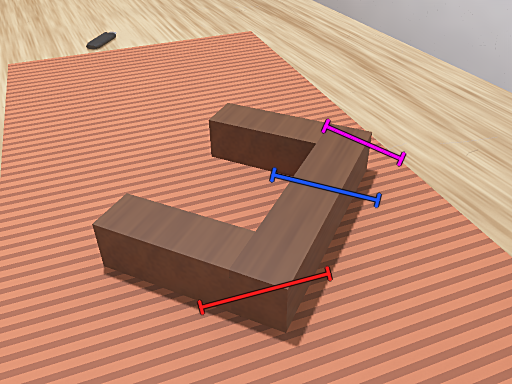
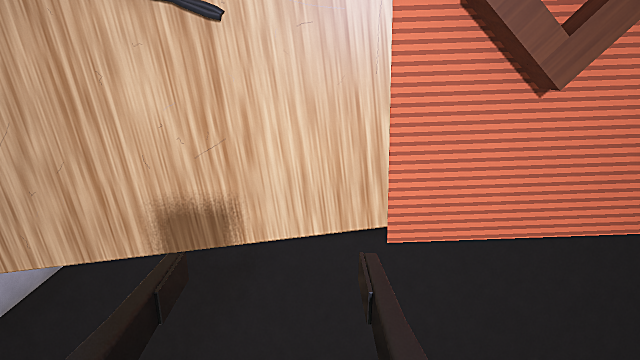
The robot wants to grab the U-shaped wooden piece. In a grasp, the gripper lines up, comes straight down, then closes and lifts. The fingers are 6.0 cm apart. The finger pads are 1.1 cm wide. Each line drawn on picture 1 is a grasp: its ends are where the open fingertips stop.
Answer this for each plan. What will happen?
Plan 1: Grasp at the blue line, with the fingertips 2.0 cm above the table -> It's held firmly, and lifts cleanly.
